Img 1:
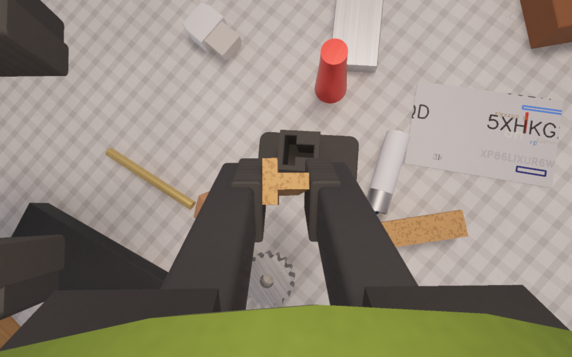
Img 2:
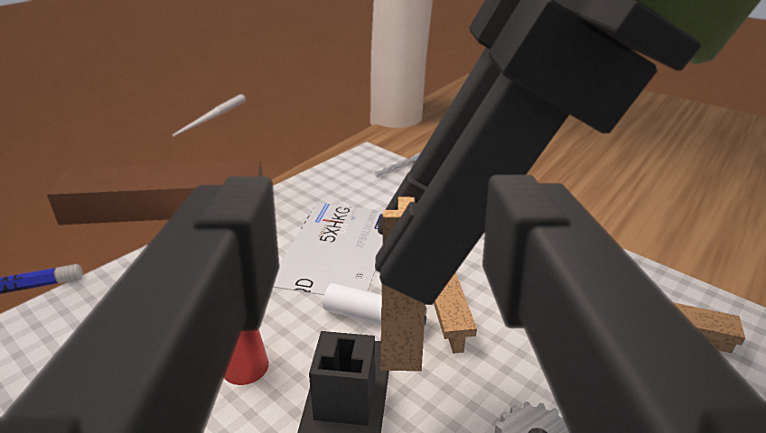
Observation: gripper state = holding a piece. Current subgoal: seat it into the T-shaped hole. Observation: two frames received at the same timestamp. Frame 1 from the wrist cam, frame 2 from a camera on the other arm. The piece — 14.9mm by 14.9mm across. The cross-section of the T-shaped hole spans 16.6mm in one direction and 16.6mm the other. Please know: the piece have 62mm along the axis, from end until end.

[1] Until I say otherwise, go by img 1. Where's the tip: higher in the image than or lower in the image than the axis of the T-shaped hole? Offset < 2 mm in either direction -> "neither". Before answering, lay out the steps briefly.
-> Tip at [284, 190], T-shaped hole at [298, 150]
Gap along the axis ≈ 7.3 mm
Pushed straight in, it lands at [285, 191]
Its miss has a component of 40.7 px down in the image
Scale that way ≈ 1.8 px/mm
Offset = 40.7 / 1.8 = 22.6 mm
Answer: lower
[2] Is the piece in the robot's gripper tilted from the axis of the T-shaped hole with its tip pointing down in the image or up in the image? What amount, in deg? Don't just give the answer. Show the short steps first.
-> Tip at [284, 190]
50 mm back along its center line: [285, 183]
If it were straight, that would be at [268, 183]
The difference has a component of 0.7 px down in the image
At about 2.75 px/mm, that's 0.7 / 2.75 = 0.3 mm
Its back end leans asin(0.3 / 50) = 0° that way
Answer: 0 deg
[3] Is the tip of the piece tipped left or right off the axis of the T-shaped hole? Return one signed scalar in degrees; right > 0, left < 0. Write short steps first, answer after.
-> Tip at [284, 190]
50 mm back along its center line: [285, 183]
If it were straight, that would be at [268, 183]
The difference has a component of 16.7 px right
At about 2.74 px/mm, that's 16.7 / 2.74 = 6.1 mm
Its back end leans asin(6.1 / 50) = 7° that way, so its tip points left
Answer: -7
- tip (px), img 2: [400, 356]
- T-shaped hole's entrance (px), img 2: [343, 353]
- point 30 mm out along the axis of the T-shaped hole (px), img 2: [340, 296]
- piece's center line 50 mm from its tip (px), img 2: [405, 240]
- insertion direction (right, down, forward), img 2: [-0.01, 0.83, 0.56]
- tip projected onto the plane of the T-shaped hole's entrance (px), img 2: [400, 370]
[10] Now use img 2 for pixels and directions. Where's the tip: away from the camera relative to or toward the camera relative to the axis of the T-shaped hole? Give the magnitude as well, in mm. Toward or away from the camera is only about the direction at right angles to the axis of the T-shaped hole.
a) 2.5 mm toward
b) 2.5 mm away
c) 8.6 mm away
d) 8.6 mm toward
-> d
